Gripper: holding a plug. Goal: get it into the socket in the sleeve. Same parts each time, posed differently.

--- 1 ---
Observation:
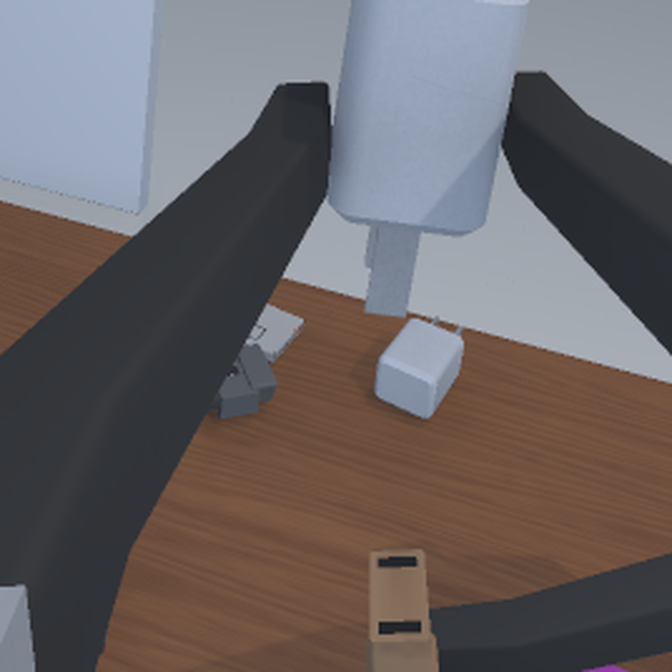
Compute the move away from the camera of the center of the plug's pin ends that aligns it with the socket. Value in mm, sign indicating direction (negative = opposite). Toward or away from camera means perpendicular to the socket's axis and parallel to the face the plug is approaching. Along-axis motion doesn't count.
-4.3
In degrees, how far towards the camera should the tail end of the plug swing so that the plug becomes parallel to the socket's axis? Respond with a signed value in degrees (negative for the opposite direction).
0
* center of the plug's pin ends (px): [383, 290]
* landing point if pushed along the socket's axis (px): [398, 572]

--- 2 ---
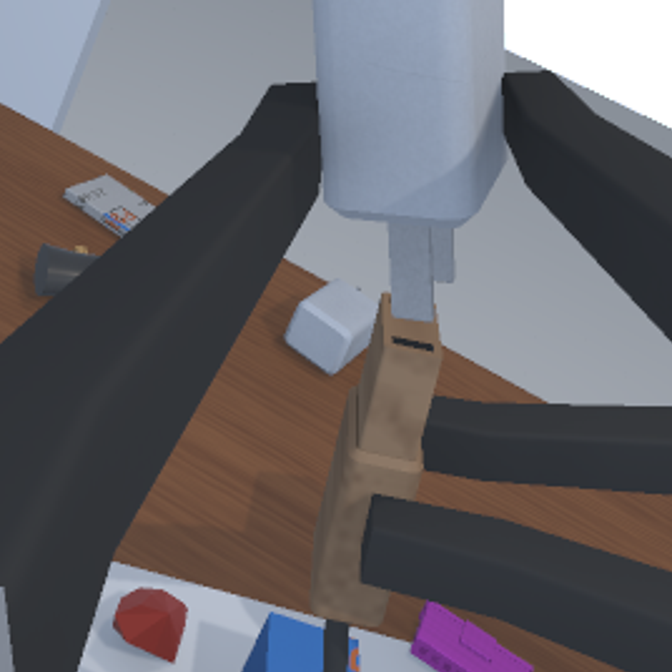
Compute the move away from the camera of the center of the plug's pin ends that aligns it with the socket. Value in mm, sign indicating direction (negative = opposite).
10.2
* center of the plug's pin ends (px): [424, 298]
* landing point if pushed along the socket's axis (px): [409, 356]

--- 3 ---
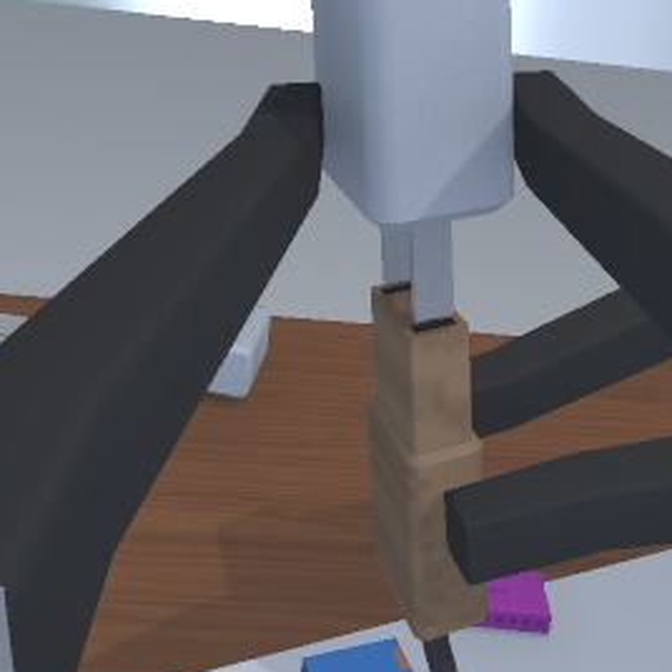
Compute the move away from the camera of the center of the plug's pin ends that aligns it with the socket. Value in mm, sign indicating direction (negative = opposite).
-0.1
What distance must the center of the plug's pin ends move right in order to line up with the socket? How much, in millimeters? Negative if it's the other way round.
0.0
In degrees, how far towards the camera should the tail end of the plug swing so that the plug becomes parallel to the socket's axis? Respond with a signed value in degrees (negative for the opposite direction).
0
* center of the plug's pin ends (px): [417, 298]
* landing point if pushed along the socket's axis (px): [417, 305]

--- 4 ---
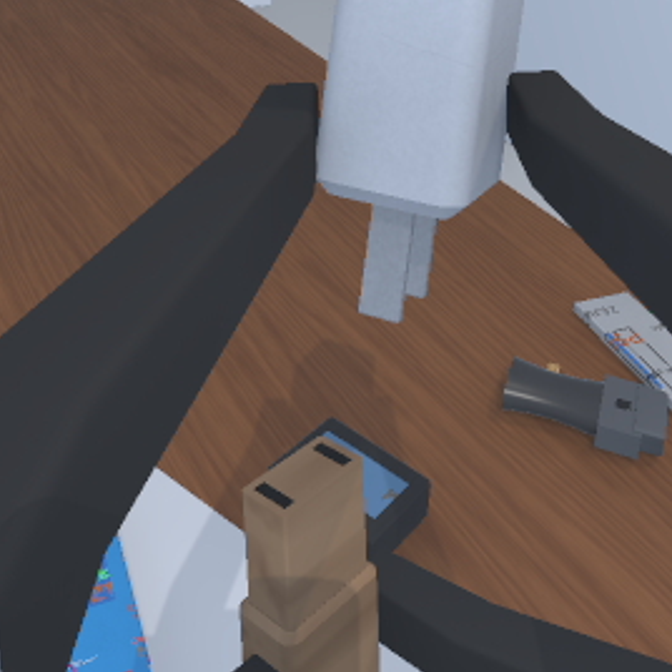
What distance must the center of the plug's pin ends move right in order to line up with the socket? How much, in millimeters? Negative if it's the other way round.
-14.9
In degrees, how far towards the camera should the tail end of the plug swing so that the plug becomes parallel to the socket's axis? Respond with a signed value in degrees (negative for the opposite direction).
7
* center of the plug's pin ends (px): [393, 305]
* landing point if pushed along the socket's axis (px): [398, 470]

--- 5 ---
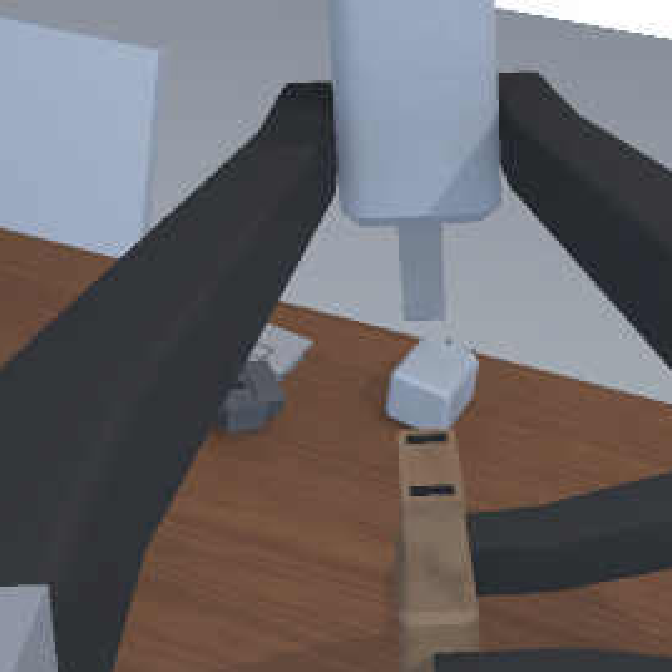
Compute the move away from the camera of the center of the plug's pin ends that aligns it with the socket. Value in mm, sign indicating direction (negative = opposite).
0.0
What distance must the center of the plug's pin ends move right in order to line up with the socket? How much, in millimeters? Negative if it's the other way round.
0.0
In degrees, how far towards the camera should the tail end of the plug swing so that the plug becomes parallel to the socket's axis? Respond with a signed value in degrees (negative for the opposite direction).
0
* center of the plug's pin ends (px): [421, 298]
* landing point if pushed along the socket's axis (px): [429, 463]

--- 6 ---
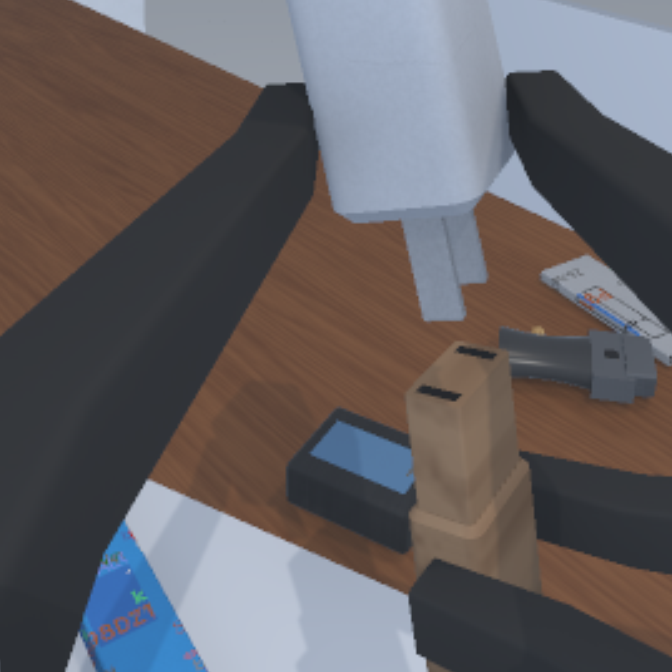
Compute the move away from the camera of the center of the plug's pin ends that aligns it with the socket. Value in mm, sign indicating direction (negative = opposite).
2.0
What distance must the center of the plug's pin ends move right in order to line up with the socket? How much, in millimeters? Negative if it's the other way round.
-1.2
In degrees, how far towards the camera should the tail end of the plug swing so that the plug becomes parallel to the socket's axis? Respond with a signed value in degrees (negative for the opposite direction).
3
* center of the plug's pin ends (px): [457, 300]
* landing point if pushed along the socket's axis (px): [466, 378]

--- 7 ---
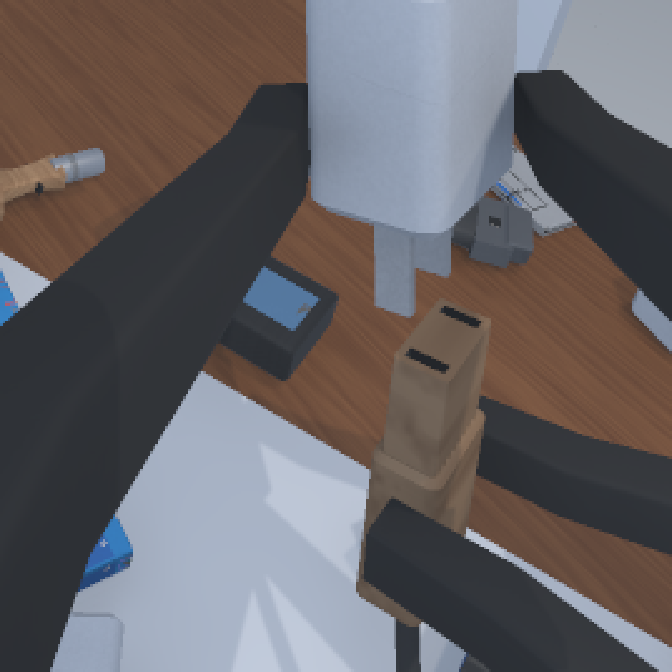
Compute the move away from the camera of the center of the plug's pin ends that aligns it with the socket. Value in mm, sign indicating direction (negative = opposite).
-0.2
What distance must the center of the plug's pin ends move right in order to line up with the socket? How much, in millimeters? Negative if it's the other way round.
5.9
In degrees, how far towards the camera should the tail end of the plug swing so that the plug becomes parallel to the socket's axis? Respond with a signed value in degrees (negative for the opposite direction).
3
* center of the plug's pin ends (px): [414, 290]
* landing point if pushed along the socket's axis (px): [408, 330]

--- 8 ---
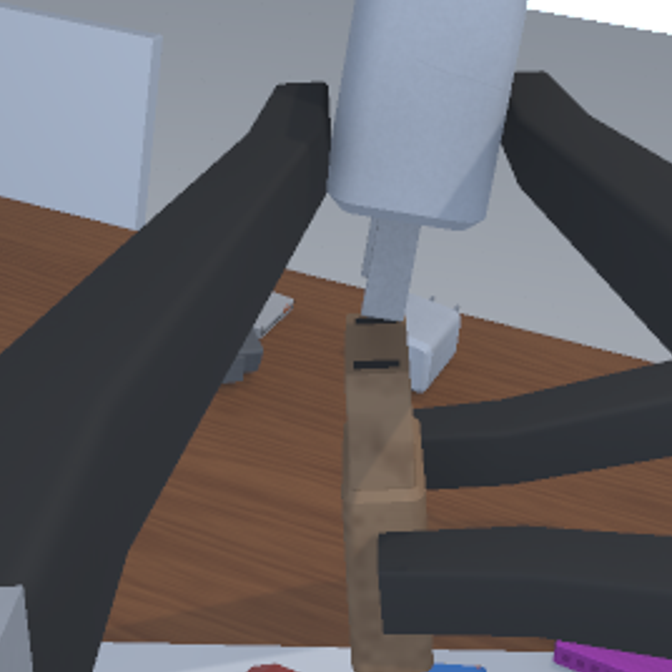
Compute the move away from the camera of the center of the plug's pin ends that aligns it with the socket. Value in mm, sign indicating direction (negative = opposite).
-1.5
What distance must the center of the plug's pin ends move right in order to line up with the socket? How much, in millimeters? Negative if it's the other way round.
-1.1
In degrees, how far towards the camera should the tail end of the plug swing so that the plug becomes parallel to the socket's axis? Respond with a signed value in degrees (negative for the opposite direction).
1
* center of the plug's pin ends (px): [381, 297]
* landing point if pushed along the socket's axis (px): [383, 336]
